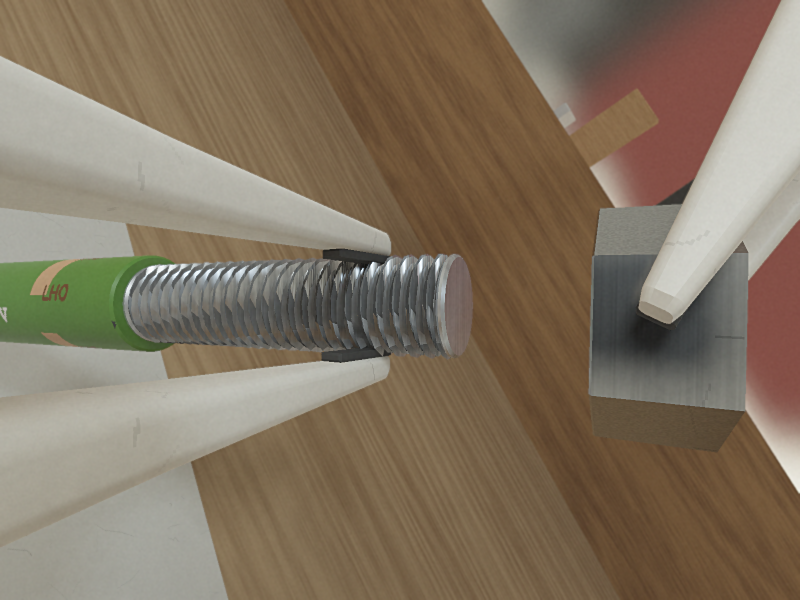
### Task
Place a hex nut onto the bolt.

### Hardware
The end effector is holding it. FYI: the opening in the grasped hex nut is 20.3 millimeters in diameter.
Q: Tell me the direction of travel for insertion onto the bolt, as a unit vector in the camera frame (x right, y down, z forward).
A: [-0.91, 0.00, 0.40]
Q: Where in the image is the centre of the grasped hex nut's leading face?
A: [595, 322]
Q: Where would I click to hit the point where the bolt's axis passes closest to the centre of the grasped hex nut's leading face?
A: [595, 307]
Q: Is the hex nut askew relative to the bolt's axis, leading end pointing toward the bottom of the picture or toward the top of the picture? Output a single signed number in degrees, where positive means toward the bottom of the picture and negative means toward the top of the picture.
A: -1
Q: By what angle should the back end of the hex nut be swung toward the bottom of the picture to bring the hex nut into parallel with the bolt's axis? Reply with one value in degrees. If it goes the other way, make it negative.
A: -1
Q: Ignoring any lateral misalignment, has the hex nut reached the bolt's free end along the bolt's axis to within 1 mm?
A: No
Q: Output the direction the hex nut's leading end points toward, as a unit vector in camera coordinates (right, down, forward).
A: [-0.91, -0.02, 0.42]
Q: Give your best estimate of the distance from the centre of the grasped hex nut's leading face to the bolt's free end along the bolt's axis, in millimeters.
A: 23.0 mm
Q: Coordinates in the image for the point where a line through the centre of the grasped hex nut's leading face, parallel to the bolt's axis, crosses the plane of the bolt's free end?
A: [458, 319]
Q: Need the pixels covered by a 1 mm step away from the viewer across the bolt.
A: 1.5
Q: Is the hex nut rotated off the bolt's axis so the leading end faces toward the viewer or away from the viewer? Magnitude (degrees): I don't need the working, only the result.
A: Away, 1 deg
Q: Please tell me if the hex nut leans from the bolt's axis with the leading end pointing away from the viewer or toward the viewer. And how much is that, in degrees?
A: Away, 1 deg
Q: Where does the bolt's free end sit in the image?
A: [460, 306]
